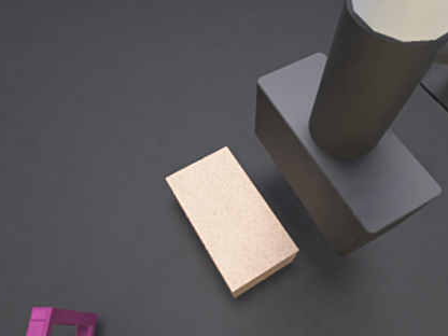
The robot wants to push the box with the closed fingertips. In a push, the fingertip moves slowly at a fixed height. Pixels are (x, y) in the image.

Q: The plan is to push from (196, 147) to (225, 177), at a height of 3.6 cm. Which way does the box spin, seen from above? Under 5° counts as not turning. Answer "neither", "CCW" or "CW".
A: CW
